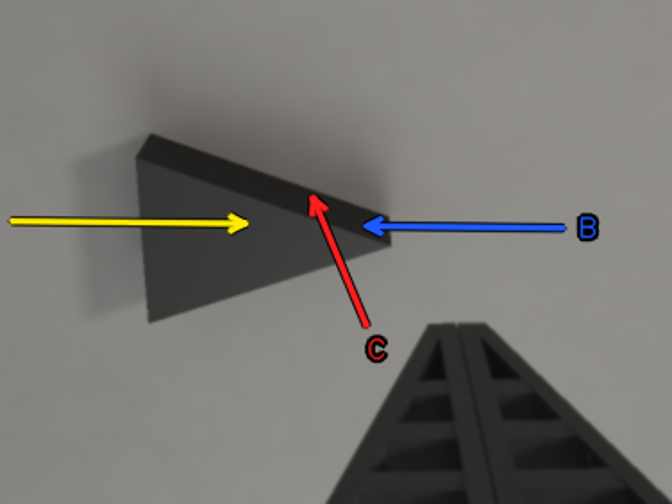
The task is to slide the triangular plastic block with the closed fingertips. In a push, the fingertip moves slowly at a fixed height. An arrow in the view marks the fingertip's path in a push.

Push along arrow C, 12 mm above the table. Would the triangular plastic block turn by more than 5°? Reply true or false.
true
